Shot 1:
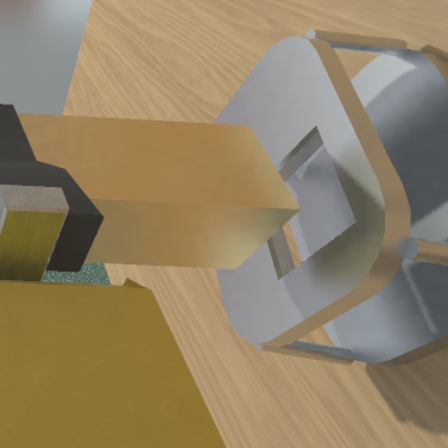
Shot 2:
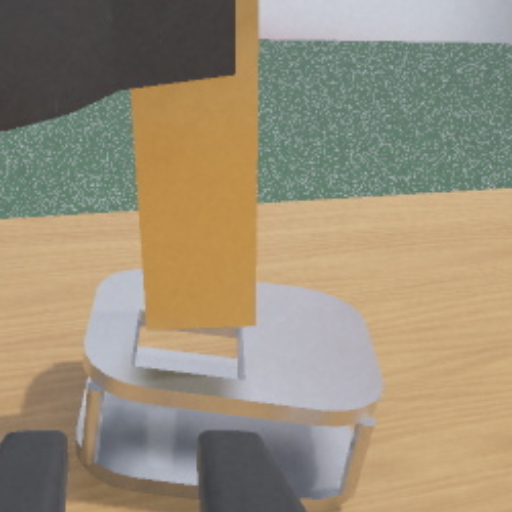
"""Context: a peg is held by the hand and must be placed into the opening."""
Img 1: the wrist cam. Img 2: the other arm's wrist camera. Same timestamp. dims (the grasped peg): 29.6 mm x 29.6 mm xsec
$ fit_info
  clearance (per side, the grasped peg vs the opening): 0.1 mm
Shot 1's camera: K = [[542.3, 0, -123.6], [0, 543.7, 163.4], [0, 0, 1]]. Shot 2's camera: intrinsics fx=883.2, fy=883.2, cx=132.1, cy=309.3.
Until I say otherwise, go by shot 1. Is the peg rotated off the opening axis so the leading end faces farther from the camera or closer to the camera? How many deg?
8 deg farther
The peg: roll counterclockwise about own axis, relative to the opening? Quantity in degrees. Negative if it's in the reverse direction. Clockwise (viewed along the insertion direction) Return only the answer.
3
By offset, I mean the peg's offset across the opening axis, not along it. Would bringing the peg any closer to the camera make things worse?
No
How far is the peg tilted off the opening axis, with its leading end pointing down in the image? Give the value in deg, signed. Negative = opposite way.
-5
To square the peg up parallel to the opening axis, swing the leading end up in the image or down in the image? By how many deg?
5 deg down
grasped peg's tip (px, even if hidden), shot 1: (245, 198)
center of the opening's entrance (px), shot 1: (296, 204)
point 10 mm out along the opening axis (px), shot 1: (259, 198)
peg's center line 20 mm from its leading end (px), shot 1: (177, 194)
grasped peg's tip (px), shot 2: (198, 302)
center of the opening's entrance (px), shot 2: (189, 342)
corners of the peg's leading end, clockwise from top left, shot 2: (150, 280), (243, 276), (252, 326), (149, 331)
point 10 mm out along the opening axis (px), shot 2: (194, 313)
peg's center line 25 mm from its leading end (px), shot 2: (196, 223)
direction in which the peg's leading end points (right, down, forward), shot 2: [0.06, 0.85, 0.52]
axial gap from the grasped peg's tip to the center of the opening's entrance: 12.6 mm
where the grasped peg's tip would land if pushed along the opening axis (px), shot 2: (193, 339)
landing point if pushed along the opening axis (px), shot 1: (291, 205)
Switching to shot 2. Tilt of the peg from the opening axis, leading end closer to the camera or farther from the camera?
farther
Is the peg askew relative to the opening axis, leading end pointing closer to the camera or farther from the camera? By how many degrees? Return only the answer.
3 deg farther
